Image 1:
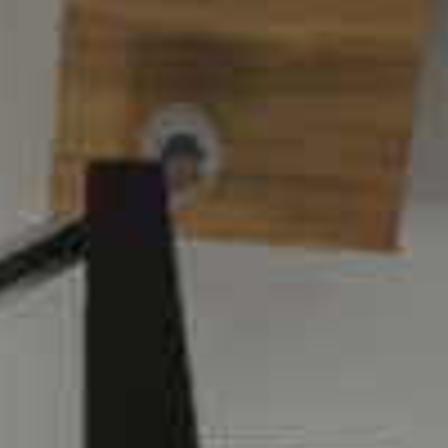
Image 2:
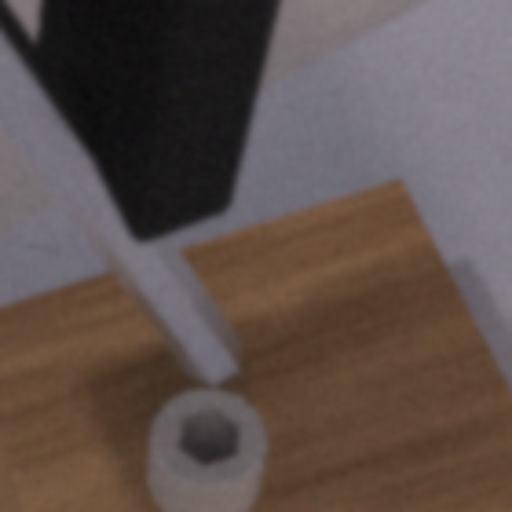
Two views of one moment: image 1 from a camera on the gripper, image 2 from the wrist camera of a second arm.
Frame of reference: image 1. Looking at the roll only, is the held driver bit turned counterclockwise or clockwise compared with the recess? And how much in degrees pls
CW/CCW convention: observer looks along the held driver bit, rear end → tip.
4° counterclockwise

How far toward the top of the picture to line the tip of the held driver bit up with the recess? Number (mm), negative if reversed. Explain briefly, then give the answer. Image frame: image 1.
Tip at [186, 177], recess at [181, 154]
Gap along the axis ≈ 11.9 mm
Pushed straight in, it lands at [179, 153]
Its miss has a component of 1.4 px toward the top of the picture
Scale that way ≈ 8.67 px/mm
Offset = 1.4 / 8.67 = 0.2 mm
Answer: -0.2

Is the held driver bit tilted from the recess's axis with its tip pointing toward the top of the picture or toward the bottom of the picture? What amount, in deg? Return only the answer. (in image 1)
3° down

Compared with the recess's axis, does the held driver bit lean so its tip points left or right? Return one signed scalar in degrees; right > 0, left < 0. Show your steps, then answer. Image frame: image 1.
Tip at [186, 177]
30 mm back along its center line: [86, 229]
If it were straight, that would be at [206, 253]
The difference has a component of 119.2 px left
At about 10.97 px/mm, that's 119.2 / 10.97 = 10.9 mm
Its rear end leans asin(10.9 / 30) = 21° that way, so its tip points right
Answer: 21

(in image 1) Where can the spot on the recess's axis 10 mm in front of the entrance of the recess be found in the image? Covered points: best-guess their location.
[187, 175]

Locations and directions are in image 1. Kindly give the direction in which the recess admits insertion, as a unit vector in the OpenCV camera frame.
[-0.02, -0.26, 0.97]

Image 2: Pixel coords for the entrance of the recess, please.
[209, 437]

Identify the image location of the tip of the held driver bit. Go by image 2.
[215, 359]

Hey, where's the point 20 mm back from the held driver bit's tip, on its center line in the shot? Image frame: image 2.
[131, 242]

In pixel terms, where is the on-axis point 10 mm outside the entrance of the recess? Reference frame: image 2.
[217, 372]

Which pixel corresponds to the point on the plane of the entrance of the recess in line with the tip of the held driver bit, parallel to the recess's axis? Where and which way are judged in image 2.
[205, 436]

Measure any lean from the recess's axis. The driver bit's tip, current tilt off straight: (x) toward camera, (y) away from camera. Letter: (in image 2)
y
